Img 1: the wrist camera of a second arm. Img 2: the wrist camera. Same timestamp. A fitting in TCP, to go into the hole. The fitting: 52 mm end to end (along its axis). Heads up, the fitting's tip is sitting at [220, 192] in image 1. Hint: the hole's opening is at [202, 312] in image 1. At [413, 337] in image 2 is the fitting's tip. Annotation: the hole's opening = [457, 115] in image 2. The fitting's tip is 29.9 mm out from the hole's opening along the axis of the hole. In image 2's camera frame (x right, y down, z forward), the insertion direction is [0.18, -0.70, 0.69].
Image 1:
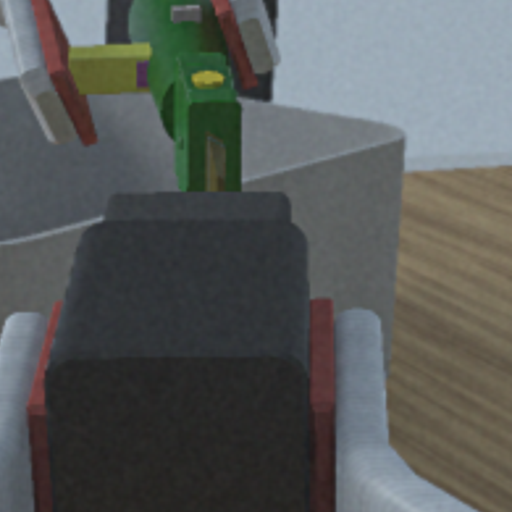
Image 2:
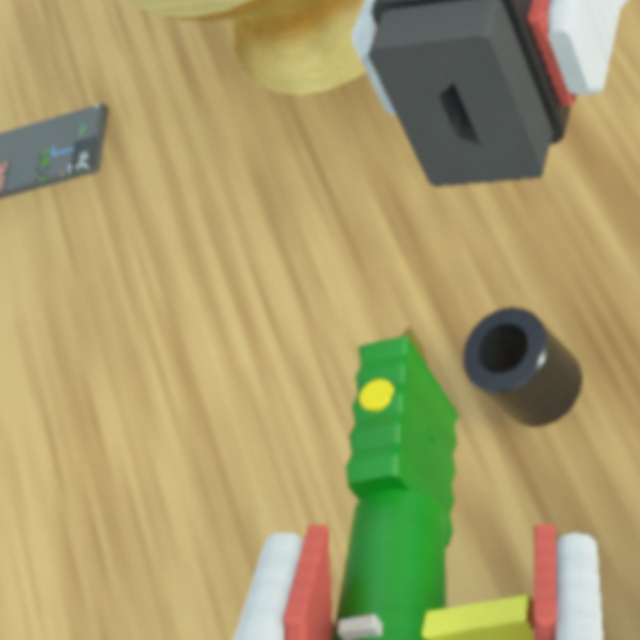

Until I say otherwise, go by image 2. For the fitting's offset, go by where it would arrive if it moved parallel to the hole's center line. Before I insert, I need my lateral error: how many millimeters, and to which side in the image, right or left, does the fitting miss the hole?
2 mm, right

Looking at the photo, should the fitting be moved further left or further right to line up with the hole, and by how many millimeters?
Further left, 2 mm

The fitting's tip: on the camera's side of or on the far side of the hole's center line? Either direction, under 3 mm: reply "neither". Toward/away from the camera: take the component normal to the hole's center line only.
Far side

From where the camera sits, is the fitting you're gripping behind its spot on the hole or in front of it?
Behind

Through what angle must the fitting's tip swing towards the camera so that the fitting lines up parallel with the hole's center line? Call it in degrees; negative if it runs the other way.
3

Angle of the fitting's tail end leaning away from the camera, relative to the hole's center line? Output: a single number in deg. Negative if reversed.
-3

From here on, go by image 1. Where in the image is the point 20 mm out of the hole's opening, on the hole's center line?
[215, 199]

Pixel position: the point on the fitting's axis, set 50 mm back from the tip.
[176, 27]

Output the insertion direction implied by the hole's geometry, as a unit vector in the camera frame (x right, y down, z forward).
[0.00, 0.33, -0.94]

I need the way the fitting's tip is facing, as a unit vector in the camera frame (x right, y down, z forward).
[0.17, 0.29, -0.94]

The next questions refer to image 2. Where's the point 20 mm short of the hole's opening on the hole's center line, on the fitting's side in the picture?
[419, 240]

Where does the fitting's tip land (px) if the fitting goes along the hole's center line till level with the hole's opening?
[470, 142]

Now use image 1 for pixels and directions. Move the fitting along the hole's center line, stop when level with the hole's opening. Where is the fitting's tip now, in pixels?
[203, 358]

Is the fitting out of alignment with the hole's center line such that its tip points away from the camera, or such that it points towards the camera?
Towards
